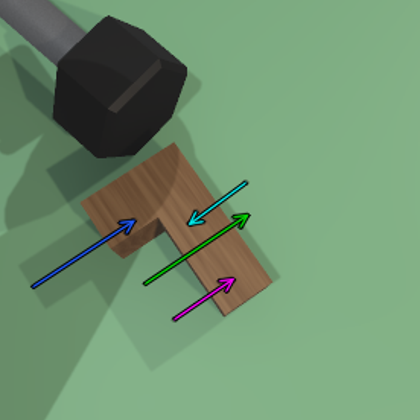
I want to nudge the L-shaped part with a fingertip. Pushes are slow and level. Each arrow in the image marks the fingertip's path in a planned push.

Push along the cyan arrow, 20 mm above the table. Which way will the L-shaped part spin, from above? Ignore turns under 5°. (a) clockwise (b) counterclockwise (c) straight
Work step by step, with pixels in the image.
The push goes from (245, 182) to (189, 223).
In the image, it goes mostly left.
The center of mass is at (181, 229).
The push's line passes through the center of mass.
Pushing left, through the center of mass, slides it with almost no turn.
Answer: c
